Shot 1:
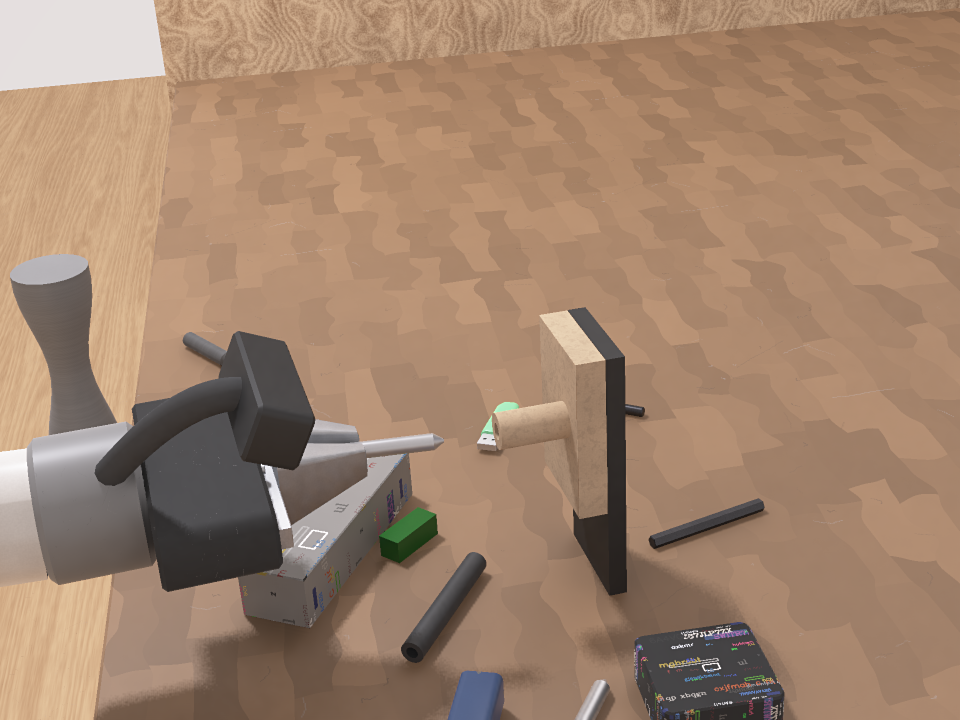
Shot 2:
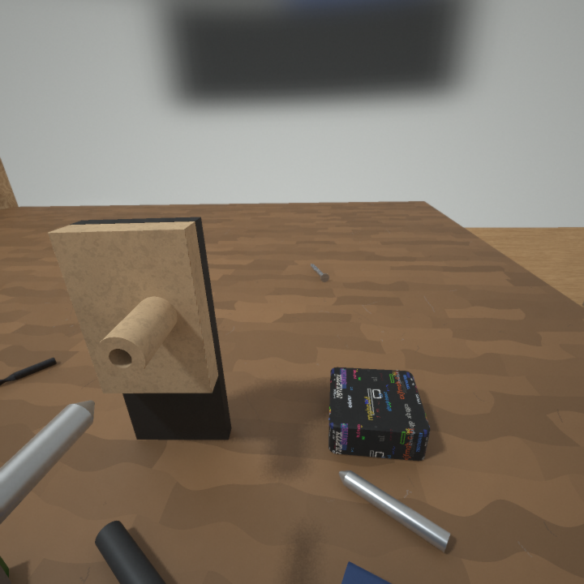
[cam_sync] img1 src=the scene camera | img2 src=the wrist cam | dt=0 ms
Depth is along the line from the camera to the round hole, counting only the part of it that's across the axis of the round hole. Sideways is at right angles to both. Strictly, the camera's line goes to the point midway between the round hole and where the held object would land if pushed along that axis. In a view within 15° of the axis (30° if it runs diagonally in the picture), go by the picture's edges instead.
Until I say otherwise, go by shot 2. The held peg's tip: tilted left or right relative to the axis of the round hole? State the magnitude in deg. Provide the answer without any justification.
5.4° right

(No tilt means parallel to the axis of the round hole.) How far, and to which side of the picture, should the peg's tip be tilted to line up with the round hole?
5.4° to the left

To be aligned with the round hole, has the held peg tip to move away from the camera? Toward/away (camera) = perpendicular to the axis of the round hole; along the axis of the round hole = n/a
yes

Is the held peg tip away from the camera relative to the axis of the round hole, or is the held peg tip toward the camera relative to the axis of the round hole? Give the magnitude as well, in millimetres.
7.9 mm toward

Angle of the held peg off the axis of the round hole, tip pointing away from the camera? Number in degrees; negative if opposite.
-6.6
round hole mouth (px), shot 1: (496, 431)
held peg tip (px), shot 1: (443, 440)
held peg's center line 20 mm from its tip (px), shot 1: (401, 445)
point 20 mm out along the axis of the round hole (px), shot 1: (456, 438)
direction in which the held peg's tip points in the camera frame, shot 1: [0.99, -0.11, 0.06]
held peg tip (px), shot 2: (92, 402)
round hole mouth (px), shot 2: (120, 358)
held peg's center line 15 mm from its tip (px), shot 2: (48, 446)
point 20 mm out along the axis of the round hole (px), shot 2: (88, 396)
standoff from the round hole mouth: 27.6 mm
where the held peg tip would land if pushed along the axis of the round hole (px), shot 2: (136, 348)
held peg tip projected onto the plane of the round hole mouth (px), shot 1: (500, 430)
